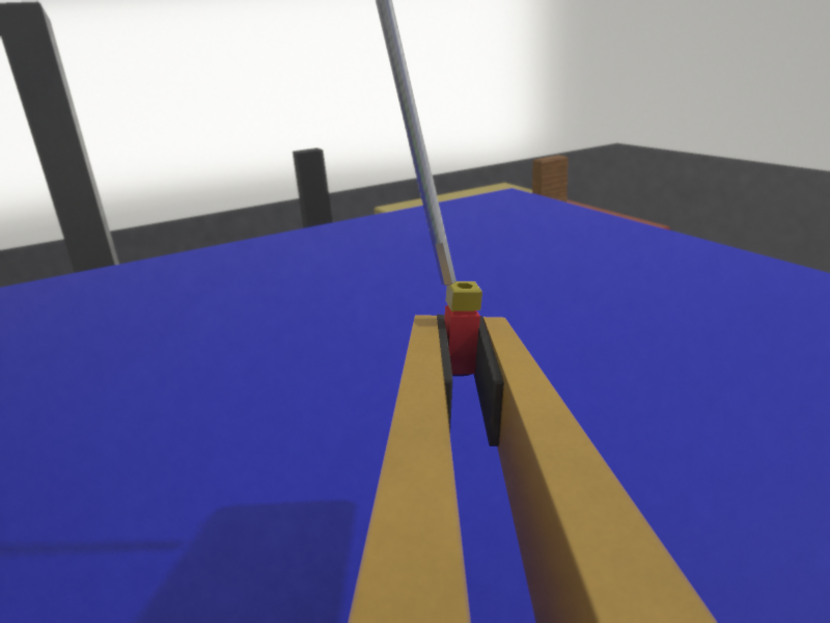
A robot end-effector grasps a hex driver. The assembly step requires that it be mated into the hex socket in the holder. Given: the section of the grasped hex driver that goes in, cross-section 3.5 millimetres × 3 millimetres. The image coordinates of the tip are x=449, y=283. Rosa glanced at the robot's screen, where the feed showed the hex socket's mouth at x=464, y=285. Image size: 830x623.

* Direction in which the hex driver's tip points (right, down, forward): [0.23, 0.93, 0.27]
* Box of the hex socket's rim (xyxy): [456, 282, 473, 288]

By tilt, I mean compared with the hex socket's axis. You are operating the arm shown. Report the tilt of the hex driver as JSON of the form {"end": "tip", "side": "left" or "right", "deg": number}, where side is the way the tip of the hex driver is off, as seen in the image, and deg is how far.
{"end": "tip", "side": "right", "deg": 16.6}

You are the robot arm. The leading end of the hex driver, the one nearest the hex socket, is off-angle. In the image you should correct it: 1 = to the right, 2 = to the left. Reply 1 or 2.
2
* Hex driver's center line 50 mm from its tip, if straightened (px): x=465, y=49

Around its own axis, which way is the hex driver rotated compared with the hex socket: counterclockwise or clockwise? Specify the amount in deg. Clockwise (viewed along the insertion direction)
Hard to tell from this view: somewhere between 40.0° clockwise and 8.0° clockwise. A closer look or another angle would help.
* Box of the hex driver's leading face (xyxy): [442, 281, 455, 285]

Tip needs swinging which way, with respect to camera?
Away from the camera.
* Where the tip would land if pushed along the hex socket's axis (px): x=448, y=293
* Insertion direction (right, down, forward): [-0.04, 0.92, 0.39]

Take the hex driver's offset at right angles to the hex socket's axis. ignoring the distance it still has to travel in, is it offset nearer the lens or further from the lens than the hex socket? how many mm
nearer the lens, 5.9 mm

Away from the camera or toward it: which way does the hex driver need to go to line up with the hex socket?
away
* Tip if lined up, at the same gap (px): x=465, y=276
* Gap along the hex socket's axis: 2.4 mm
